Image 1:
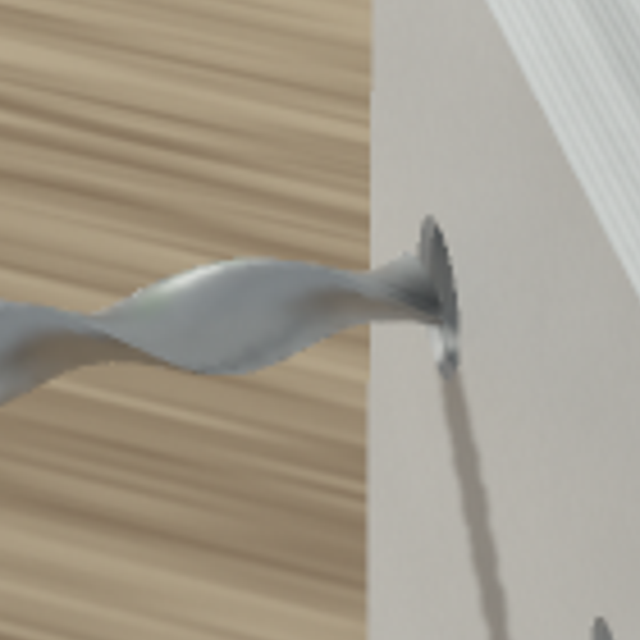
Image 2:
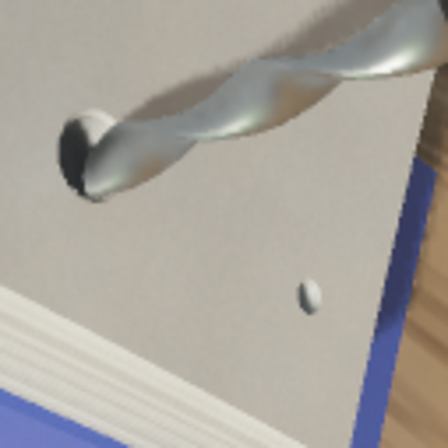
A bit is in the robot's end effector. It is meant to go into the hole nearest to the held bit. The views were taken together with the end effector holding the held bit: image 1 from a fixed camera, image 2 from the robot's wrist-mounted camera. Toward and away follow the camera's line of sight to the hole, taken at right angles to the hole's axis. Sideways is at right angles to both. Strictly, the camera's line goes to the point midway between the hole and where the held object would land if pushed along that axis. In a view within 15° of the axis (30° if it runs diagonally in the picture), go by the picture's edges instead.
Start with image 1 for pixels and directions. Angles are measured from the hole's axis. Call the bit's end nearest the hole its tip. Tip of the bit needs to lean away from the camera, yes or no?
No
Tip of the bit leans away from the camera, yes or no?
Yes
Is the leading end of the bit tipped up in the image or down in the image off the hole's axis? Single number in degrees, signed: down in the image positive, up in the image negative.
-1
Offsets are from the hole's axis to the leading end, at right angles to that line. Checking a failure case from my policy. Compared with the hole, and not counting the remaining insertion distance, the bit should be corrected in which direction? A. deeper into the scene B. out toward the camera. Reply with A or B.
B
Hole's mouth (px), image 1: (439, 298)
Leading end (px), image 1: (423, 289)
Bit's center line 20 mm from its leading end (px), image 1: (67, 342)
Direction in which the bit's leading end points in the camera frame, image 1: [0.95, -0.11, 0.29]
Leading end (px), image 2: (96, 169)
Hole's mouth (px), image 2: (94, 155)
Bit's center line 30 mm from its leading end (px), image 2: (369, 51)
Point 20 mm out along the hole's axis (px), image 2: (267, 106)
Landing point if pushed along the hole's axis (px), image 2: (92, 170)
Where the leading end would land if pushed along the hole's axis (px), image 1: (432, 288)
